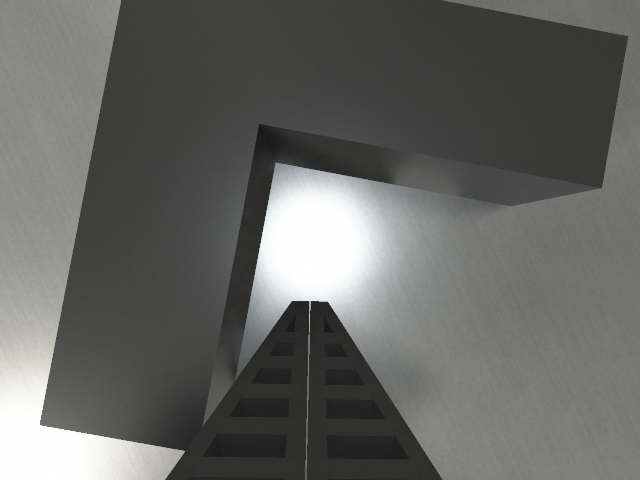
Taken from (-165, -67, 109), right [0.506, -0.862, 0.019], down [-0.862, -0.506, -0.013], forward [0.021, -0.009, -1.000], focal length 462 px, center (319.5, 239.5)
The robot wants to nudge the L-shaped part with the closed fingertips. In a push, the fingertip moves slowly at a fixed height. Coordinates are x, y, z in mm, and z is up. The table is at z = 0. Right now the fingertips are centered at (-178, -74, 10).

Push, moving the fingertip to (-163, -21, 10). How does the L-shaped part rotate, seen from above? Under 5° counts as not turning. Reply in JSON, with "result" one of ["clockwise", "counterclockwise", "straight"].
{"result": "clockwise"}
